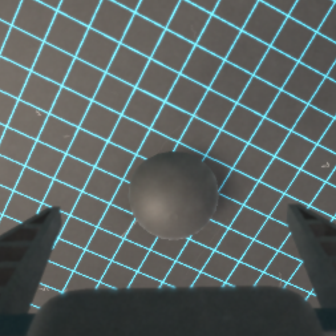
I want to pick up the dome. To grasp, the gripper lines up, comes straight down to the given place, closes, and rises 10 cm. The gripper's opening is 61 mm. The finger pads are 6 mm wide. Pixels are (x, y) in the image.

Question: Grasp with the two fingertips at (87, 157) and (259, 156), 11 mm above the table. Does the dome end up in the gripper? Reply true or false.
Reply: false
